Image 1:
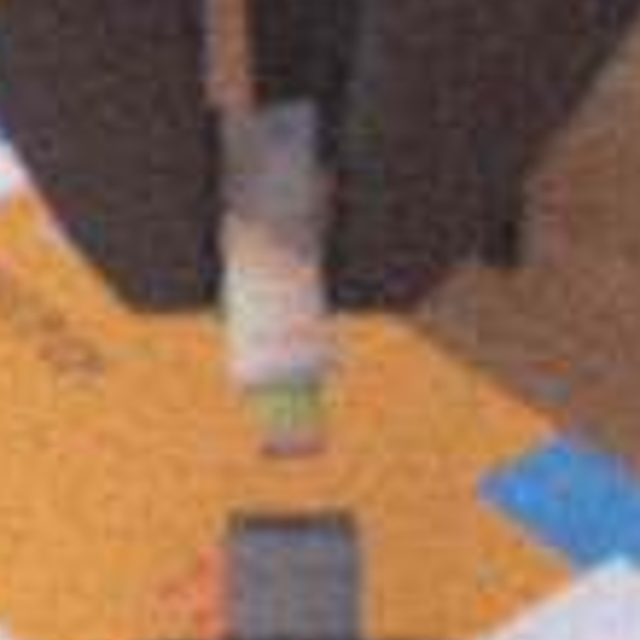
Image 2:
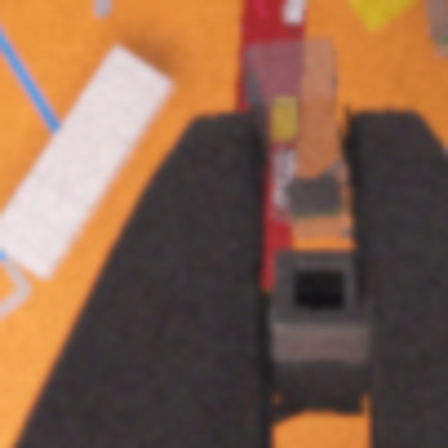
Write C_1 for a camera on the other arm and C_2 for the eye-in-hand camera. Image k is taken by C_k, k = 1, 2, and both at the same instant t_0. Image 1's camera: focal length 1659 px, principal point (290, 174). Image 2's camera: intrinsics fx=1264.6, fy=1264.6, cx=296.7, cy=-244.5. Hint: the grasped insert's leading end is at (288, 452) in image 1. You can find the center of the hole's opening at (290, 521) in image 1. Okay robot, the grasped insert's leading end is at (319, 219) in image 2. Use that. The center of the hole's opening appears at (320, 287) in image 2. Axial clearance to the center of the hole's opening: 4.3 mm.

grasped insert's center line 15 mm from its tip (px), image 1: (271, 269)
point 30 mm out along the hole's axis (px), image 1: (290, 137)
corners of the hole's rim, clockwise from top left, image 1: (251, 514), (330, 514), (331, 528), (250, 528)
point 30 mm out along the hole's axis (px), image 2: (319, 135)
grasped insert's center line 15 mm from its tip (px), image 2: (304, 145)
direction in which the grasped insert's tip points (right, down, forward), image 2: [0.11, 0.75, 0.65]
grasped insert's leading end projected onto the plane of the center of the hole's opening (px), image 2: (319, 239)
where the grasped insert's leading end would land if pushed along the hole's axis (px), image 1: (288, 505)
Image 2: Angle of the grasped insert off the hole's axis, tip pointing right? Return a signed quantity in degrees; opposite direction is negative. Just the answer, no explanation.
5
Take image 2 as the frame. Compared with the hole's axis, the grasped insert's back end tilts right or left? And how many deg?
left, 5°
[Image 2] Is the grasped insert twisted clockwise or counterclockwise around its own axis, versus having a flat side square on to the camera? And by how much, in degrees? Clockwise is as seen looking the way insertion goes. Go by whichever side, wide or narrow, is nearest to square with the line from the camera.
clockwise, 6°
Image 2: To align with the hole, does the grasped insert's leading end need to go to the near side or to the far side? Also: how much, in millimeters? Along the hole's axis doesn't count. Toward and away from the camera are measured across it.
near side, 6 mm
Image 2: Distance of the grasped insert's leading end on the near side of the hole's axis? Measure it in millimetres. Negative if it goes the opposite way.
-6
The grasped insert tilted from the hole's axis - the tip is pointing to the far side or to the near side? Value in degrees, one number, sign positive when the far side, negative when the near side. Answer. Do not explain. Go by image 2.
0
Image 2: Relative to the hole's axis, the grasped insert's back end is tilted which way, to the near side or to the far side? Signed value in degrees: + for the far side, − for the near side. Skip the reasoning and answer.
0
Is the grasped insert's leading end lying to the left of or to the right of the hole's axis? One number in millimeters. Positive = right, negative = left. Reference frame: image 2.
0
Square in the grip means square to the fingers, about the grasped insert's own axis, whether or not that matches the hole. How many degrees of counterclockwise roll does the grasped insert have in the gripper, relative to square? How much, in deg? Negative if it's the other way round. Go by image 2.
2
